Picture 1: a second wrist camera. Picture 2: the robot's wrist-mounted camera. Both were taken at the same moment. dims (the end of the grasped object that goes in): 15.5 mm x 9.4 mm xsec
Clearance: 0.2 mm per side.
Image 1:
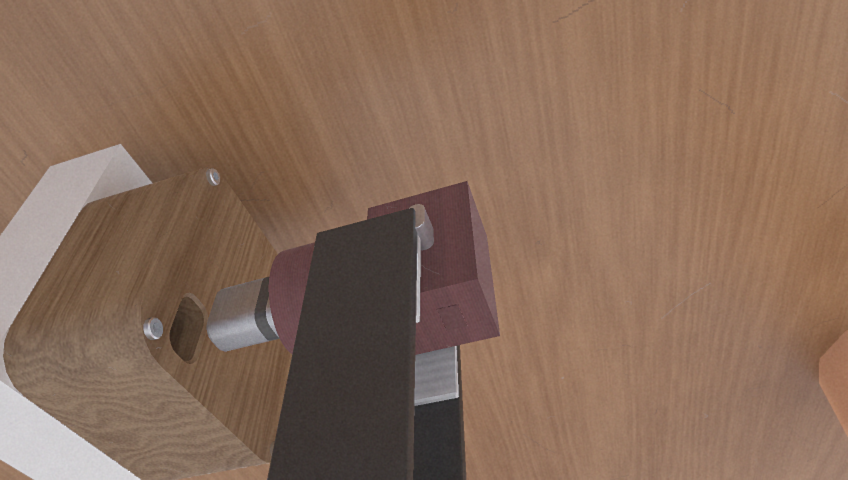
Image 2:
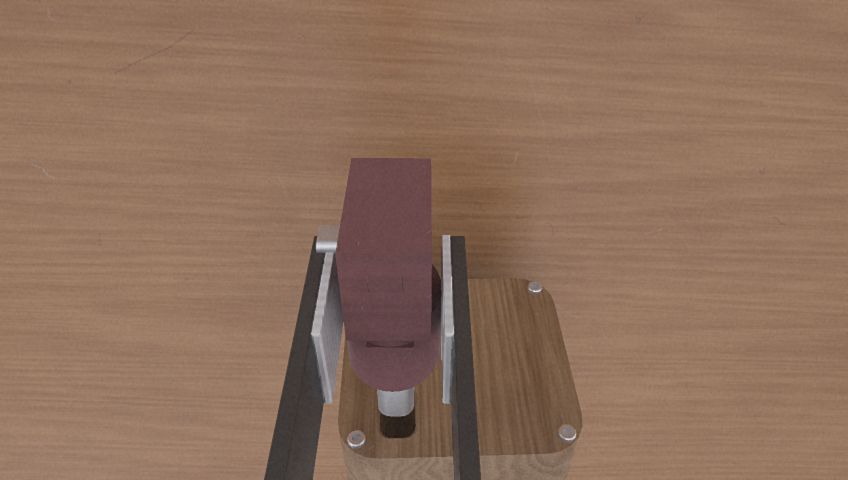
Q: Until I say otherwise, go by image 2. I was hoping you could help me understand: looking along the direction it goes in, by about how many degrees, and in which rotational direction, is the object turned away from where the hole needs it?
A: 2° clockwise
